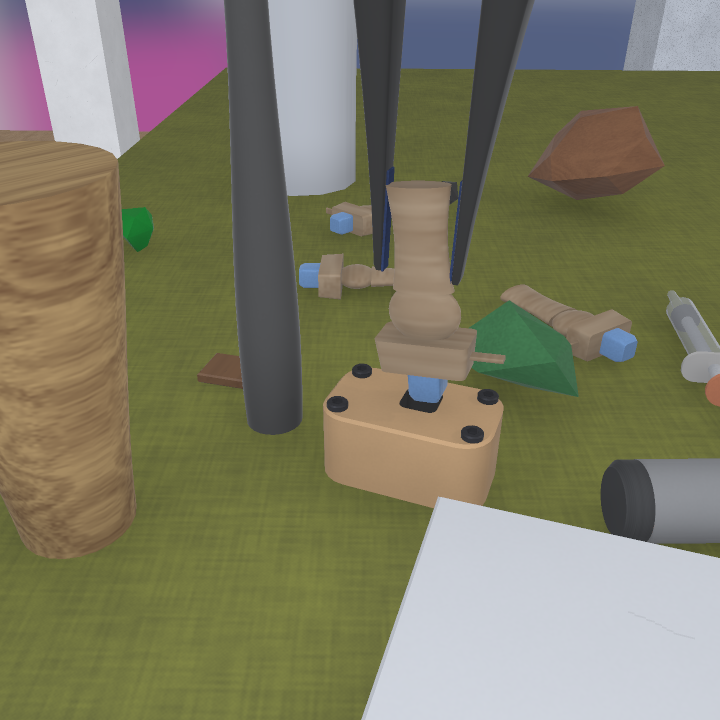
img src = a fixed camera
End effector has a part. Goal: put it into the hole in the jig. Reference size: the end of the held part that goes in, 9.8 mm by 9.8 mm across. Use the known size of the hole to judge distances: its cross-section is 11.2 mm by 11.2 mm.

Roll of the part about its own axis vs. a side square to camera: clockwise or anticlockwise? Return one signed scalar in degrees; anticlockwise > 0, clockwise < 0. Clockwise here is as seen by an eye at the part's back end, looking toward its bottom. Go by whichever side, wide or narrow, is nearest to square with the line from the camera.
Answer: -19

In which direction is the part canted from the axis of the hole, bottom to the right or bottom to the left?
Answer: right

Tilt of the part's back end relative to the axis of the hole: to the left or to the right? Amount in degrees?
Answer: 6 degrees left

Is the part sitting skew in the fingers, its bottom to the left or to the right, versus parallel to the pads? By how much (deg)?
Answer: 8 degrees right

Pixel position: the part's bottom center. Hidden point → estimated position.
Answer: [428, 395]

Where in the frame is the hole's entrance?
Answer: [421, 400]

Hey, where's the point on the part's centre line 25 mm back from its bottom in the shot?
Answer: [424, 319]

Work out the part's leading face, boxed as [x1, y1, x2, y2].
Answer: [412, 387, 444, 403]

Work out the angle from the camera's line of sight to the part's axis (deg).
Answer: 58

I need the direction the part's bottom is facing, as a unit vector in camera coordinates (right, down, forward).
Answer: [0.09, 0.87, 0.48]

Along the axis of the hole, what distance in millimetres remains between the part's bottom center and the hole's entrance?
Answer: 2 mm

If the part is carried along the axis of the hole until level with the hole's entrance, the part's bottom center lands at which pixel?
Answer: [428, 401]

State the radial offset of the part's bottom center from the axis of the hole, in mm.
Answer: 2
